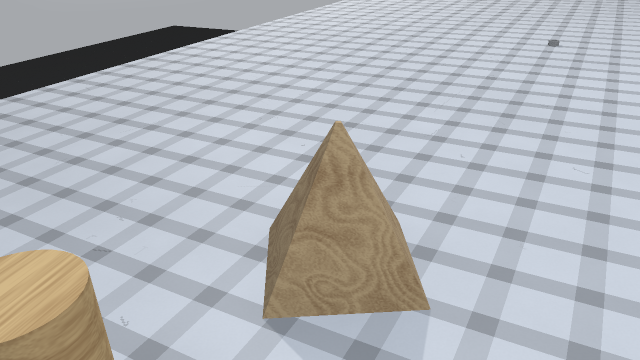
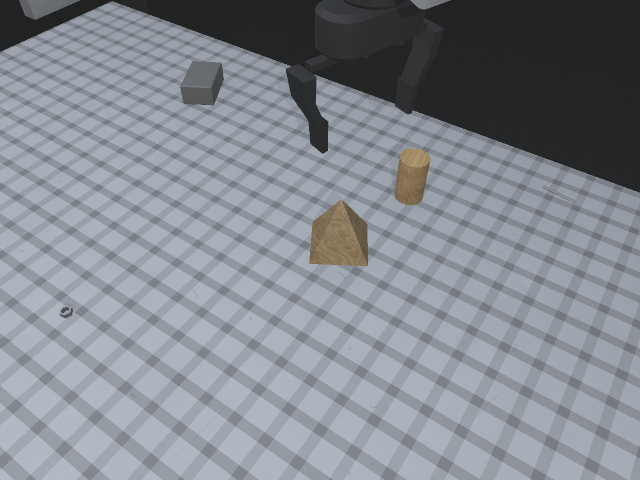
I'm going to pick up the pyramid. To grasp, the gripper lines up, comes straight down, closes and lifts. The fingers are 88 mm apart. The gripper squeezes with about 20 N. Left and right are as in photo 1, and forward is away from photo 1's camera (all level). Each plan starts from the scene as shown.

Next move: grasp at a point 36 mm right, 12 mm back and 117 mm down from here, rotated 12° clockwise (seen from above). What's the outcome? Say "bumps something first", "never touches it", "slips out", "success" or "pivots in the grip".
slips out

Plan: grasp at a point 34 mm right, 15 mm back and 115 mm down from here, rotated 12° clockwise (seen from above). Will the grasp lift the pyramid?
No

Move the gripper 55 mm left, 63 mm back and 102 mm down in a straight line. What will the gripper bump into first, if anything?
Nothing

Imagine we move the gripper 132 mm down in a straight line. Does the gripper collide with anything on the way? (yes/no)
yes
